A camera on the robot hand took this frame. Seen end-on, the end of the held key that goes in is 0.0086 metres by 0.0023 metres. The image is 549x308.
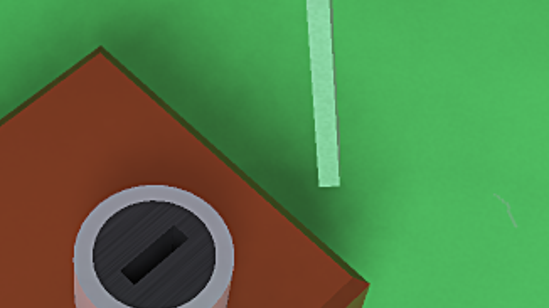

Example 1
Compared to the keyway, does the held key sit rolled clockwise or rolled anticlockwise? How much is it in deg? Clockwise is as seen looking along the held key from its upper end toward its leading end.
anticlockwise, 41°
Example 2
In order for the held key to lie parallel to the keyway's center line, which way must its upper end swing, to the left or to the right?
right
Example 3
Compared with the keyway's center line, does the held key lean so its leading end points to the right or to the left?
right
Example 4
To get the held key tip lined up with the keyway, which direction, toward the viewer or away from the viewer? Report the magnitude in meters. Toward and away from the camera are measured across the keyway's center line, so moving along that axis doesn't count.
toward, 0.0082 m
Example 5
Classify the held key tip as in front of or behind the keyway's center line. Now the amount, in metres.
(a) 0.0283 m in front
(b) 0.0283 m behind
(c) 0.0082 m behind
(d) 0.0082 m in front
c
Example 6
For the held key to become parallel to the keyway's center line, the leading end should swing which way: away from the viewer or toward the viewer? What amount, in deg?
away, 11°
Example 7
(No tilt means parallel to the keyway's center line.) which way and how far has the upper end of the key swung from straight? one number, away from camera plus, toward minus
+11°
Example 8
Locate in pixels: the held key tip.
(330, 175)
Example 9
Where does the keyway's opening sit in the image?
(154, 254)
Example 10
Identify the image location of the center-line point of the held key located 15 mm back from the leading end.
(325, 83)
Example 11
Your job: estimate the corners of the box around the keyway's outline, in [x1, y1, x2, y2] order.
[119, 225, 188, 285]
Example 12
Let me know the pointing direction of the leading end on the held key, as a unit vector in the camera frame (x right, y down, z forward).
[0.05, 0.73, 0.68]
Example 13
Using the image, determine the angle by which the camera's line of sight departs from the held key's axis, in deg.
42°
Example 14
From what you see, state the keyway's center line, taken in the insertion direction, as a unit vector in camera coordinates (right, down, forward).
[-0.12, 0.57, 0.81]
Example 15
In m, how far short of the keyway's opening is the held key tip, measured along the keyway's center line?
0.0109 m
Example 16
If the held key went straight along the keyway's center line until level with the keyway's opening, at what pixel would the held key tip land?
(318, 220)
